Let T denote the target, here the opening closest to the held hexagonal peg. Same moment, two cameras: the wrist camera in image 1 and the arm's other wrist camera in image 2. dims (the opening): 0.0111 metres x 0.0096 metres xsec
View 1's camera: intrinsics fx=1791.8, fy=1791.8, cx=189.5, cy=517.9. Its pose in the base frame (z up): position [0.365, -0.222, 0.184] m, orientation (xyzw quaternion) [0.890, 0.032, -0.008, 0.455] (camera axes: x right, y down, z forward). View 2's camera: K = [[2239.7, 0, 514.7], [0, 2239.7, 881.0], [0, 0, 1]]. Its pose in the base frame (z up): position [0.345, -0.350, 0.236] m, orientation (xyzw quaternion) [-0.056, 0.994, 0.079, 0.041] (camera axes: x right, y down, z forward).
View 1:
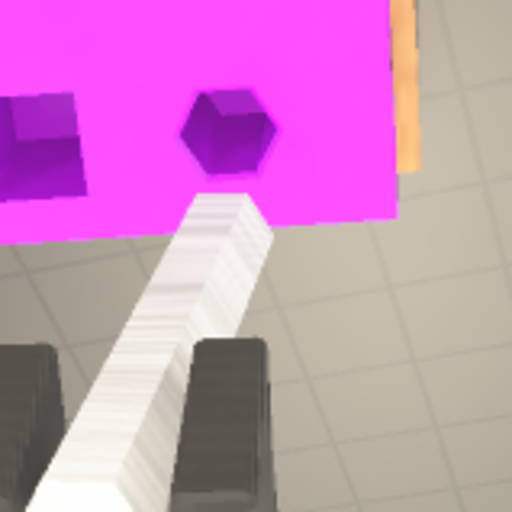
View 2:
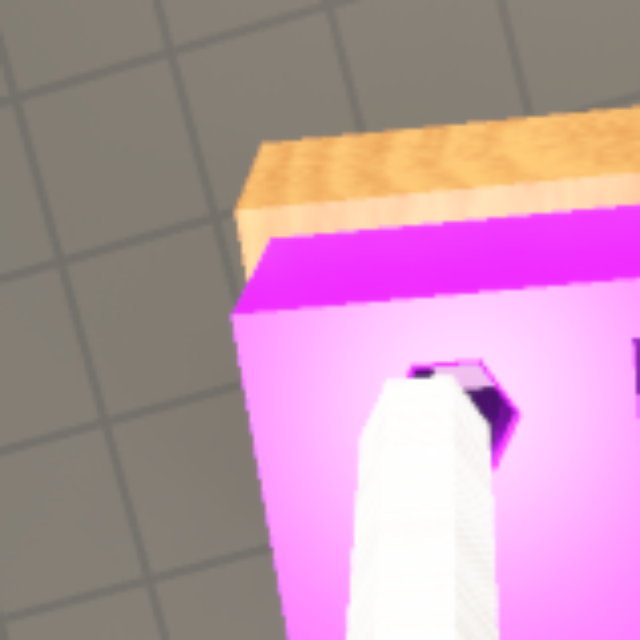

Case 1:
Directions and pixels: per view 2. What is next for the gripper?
Swing the held hexagonal peg's back end 5° left, pivoting on its tip. Roll it 2° counterclockwise, as seen from its back end. Shift the held hexagonal peg 0.22 cm right and 0.49 cm farther from the camera. Then push it straight in.
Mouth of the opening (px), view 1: x=227, y=134
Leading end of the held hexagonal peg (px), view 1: x=224, y=235
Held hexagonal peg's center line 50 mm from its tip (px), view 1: x=128, y=440
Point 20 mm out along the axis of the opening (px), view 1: x=213, y=198
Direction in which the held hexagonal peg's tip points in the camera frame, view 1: [0.17, -0.47, 0.87]
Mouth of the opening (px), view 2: x=453, y=420
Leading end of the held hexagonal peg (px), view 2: x=425, y=429
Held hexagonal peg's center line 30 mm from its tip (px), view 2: x=422, y=599
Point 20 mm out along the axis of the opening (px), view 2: x=434, y=507
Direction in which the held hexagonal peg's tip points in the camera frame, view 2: [-0.03, -0.57, 0.82]
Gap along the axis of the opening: 1.64 cm
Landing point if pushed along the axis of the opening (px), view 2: x=441, y=362
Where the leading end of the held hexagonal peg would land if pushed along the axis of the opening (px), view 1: x=235, y=180
